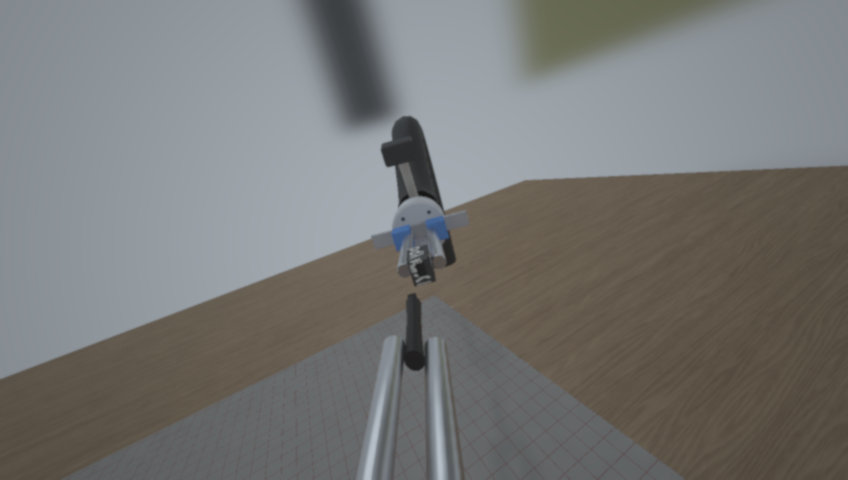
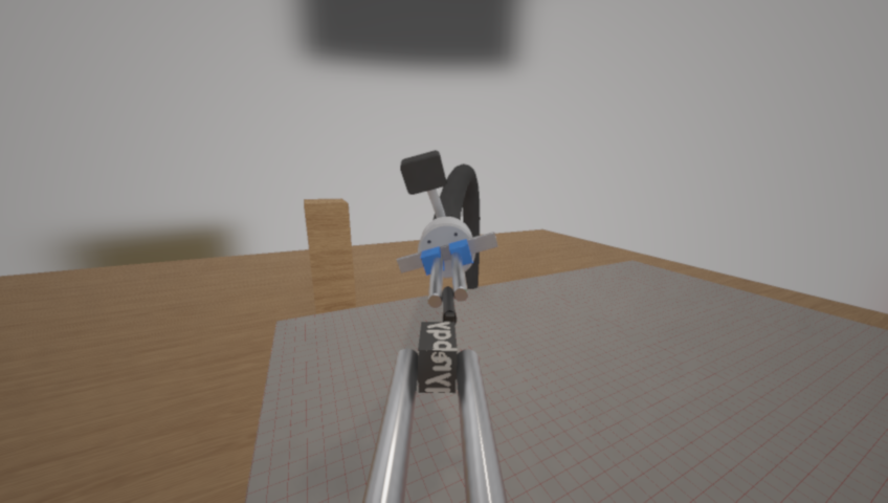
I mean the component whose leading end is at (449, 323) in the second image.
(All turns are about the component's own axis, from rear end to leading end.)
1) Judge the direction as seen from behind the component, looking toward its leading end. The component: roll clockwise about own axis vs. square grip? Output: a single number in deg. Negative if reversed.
-17.7
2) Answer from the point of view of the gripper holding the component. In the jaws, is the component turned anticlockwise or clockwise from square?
Anticlockwise
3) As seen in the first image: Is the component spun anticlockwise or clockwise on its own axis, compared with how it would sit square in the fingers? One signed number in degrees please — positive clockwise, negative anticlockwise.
-17.7
